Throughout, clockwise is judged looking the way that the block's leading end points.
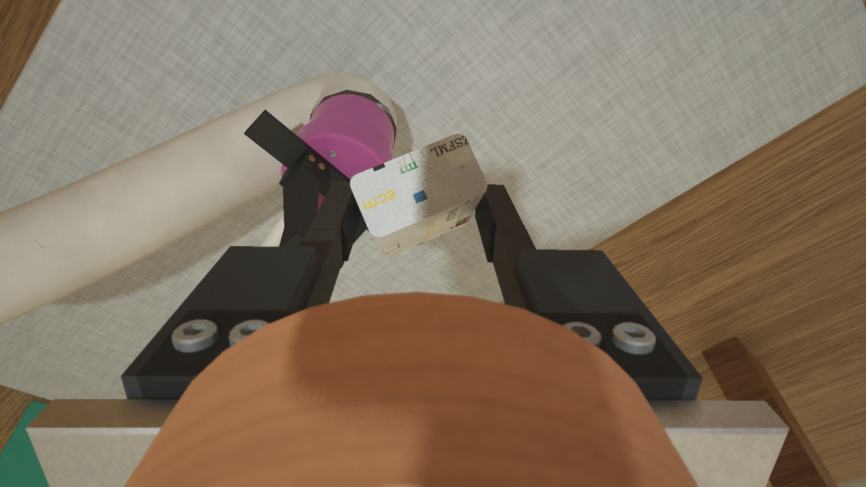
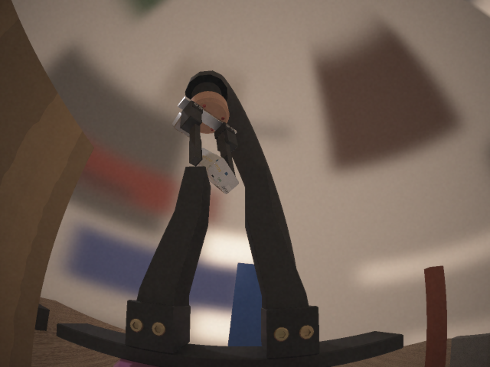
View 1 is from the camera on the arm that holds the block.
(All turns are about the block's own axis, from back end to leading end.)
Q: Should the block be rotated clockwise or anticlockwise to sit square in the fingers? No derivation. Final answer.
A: Clockwise

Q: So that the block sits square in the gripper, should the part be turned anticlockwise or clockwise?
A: Clockwise
